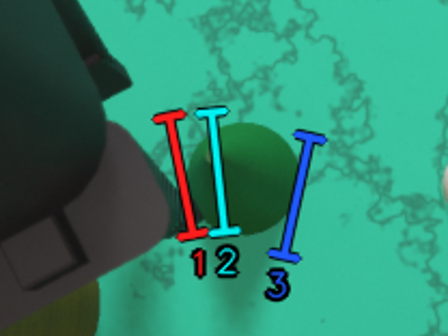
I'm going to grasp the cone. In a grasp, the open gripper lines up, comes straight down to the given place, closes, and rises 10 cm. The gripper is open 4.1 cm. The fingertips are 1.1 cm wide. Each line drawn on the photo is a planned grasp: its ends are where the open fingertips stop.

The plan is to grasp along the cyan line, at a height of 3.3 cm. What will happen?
It's held firmly, and lifts cleanly.
